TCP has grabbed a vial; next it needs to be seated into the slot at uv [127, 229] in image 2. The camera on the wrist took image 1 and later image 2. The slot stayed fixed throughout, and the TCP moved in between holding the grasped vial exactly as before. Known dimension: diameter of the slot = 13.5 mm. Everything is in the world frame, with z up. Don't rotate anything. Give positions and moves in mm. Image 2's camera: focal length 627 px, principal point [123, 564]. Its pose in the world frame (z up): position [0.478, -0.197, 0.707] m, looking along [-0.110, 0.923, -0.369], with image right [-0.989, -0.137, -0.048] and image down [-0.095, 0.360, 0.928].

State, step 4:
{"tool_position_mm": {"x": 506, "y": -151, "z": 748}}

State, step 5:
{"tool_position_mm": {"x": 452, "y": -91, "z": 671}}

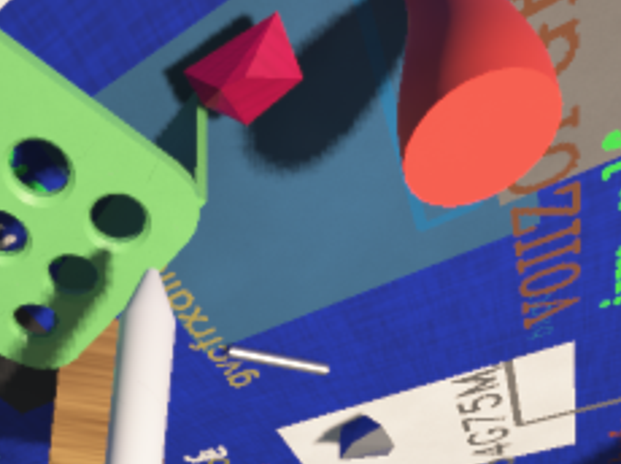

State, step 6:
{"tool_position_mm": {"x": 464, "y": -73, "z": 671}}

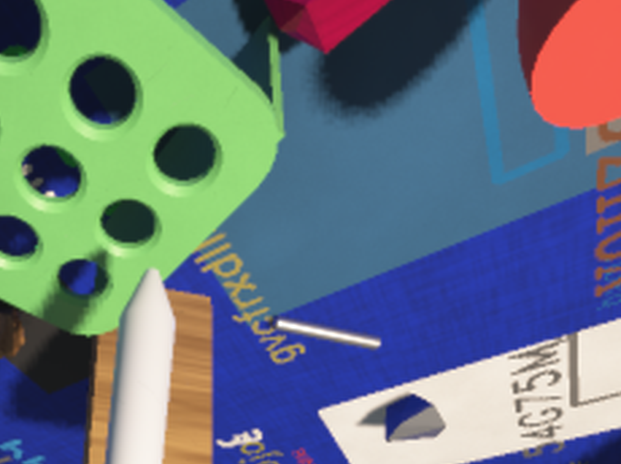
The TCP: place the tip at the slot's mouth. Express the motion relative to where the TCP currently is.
{"x": 5, "y": 9, "z": -22}
